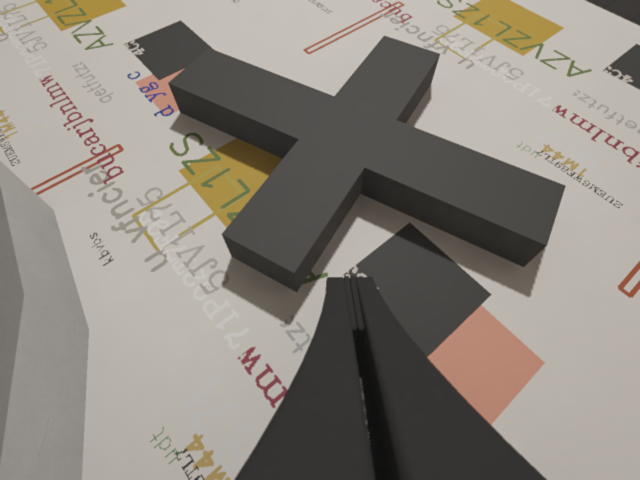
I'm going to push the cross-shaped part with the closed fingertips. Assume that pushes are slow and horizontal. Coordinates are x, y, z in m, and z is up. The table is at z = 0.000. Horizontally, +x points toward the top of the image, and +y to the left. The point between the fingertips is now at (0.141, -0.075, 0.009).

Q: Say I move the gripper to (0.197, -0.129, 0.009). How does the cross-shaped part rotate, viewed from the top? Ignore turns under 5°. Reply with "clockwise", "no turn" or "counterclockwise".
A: counterclockwise
